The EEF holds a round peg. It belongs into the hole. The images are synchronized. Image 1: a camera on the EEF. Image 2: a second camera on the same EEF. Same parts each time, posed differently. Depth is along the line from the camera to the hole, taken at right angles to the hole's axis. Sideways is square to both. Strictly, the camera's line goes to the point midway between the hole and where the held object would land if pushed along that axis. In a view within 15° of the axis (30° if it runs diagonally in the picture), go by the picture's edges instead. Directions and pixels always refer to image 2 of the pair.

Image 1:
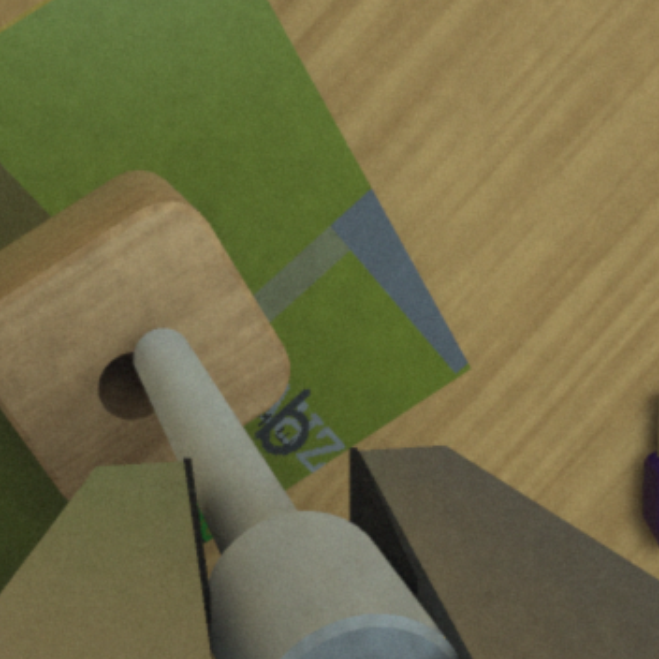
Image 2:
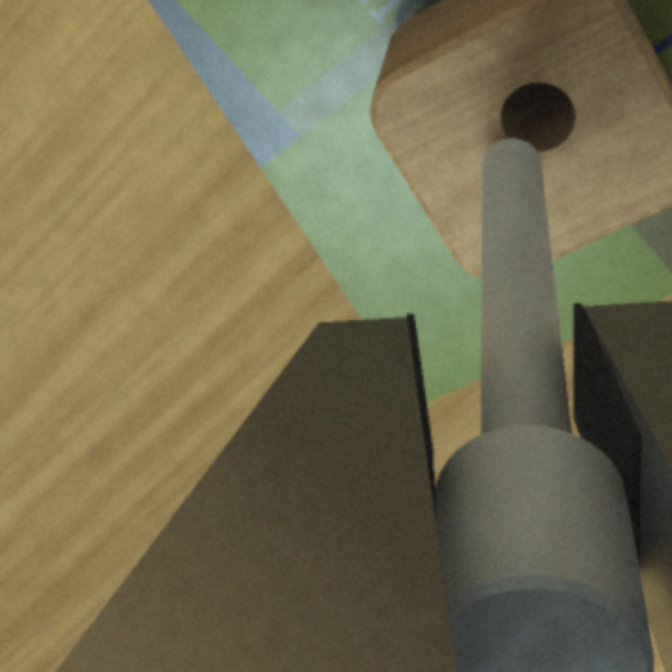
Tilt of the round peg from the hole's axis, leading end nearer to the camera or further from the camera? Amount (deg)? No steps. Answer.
nearer, 1°
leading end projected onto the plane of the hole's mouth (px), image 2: (511, 154)

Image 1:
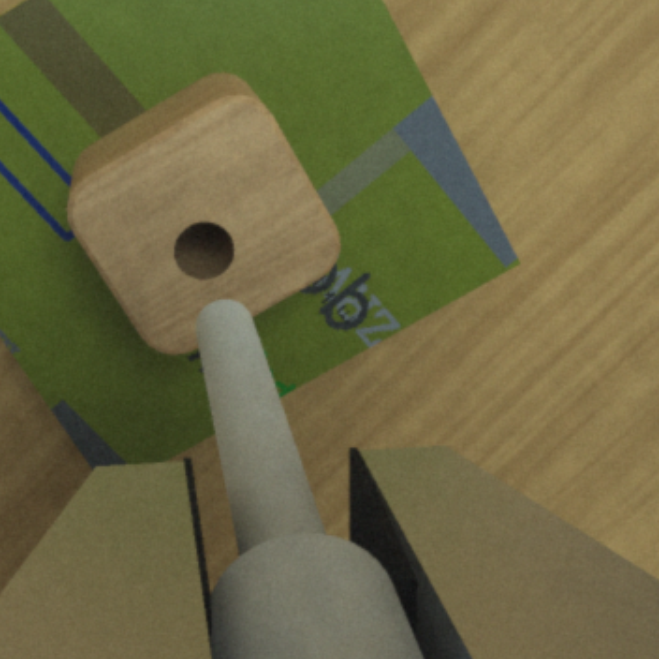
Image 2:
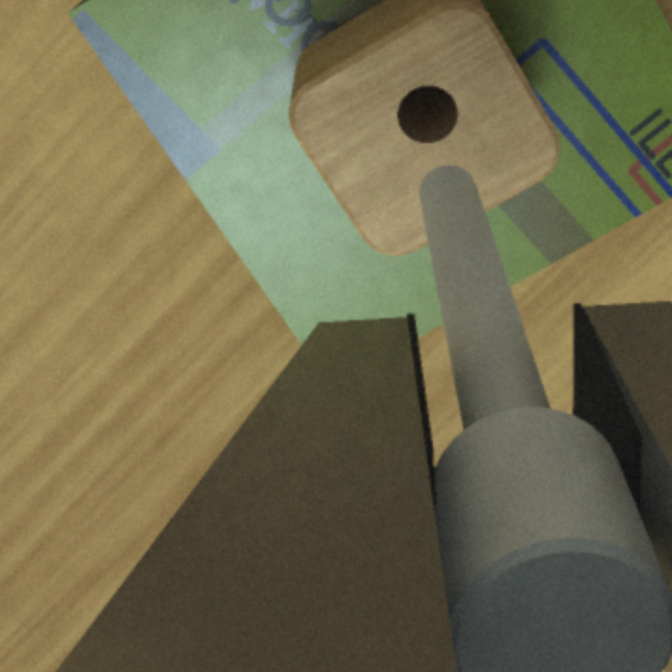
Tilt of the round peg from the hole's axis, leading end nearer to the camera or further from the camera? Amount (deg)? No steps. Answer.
0°
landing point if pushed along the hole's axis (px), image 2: (427, 114)

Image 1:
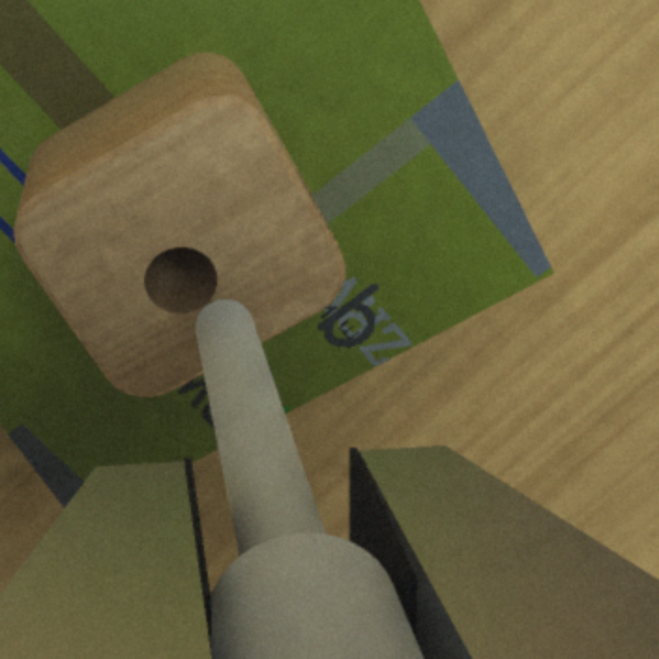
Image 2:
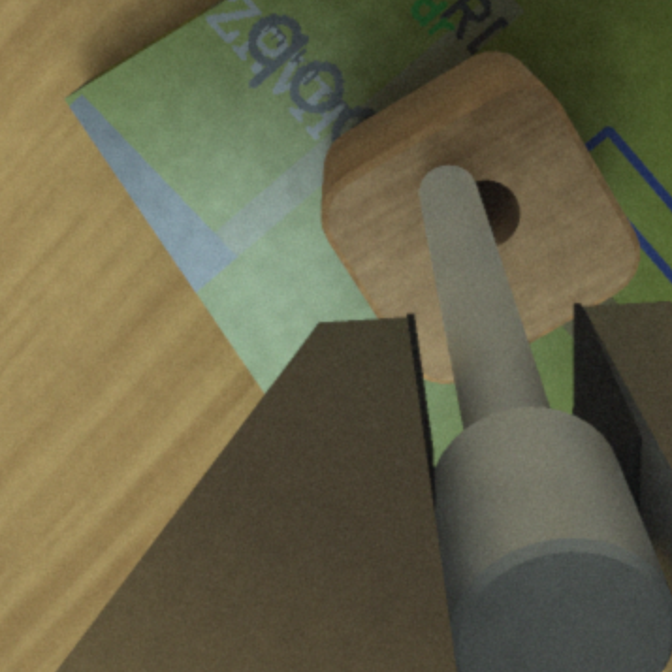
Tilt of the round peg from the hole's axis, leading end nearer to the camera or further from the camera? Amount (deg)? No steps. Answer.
nearer, 5°
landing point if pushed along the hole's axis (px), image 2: (444, 182)

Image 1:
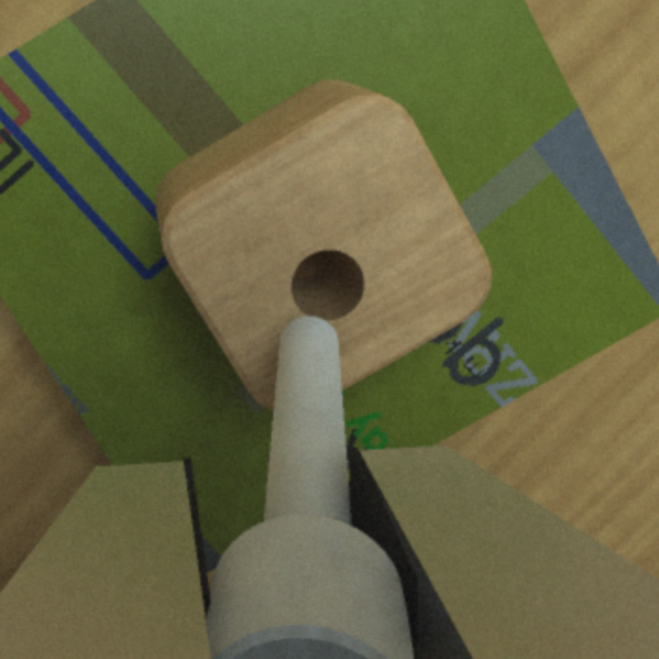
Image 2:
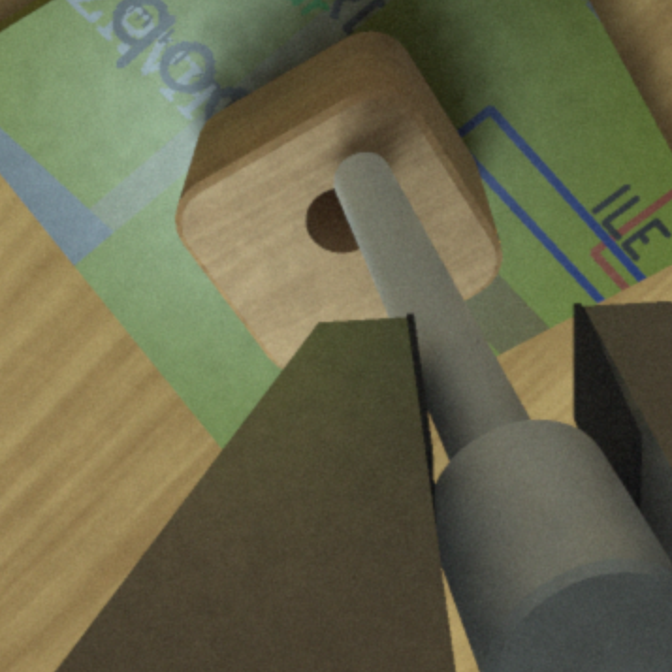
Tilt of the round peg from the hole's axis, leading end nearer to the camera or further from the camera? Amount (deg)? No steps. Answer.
0°
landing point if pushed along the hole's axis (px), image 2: (362, 171)
